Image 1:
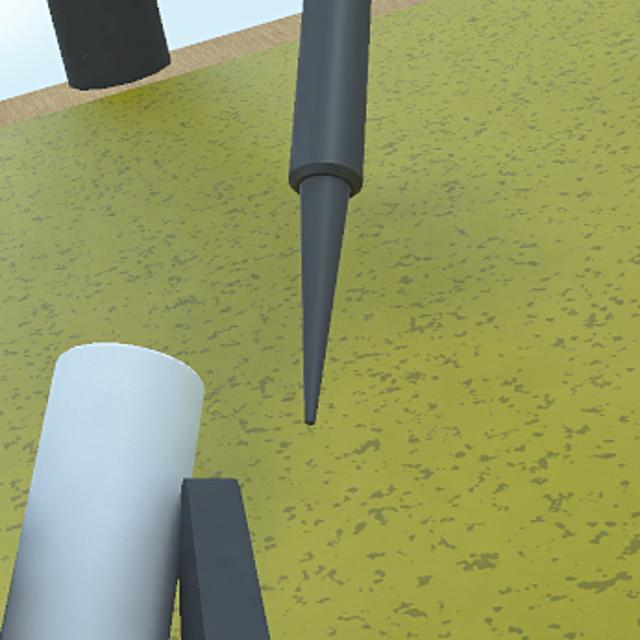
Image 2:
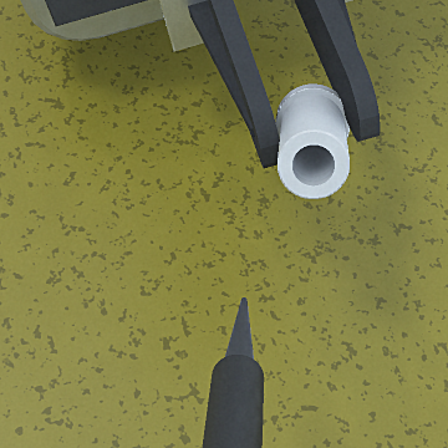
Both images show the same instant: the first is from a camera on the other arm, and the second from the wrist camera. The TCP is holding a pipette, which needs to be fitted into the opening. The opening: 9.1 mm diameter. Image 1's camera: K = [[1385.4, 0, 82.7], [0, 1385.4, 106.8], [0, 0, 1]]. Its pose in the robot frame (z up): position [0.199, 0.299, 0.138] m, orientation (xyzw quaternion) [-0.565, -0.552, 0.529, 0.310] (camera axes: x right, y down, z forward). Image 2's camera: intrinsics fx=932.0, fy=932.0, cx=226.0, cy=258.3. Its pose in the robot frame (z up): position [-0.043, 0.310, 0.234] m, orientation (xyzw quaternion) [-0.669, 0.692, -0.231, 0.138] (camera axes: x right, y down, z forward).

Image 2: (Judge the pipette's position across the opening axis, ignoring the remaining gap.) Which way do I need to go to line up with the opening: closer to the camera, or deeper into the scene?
Closer to the camera.

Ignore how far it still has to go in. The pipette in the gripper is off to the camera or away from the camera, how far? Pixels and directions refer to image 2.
Away from the camera, 29 mm.

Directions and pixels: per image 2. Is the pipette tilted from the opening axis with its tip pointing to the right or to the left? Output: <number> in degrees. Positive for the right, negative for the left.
-2
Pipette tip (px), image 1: (309, 422)
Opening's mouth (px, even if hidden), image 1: (130, 374)
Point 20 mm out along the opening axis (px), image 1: (159, 208)
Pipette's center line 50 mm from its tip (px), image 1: (331, 83)
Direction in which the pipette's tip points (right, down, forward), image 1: [-0.15, 0.82, -0.56]
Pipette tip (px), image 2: (244, 299)
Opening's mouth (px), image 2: (313, 165)
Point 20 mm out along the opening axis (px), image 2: (314, 195)
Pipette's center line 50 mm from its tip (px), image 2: (233, 425)
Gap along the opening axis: 8 mm
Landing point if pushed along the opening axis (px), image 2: (246, 285)
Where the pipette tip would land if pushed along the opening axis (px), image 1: (303, 487)

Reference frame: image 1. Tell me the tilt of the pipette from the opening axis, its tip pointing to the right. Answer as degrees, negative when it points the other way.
+2
